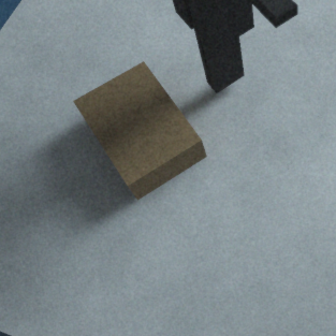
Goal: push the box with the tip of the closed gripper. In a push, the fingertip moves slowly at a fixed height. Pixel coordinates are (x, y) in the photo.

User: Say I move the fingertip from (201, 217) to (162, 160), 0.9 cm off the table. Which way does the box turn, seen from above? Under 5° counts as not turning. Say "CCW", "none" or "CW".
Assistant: none
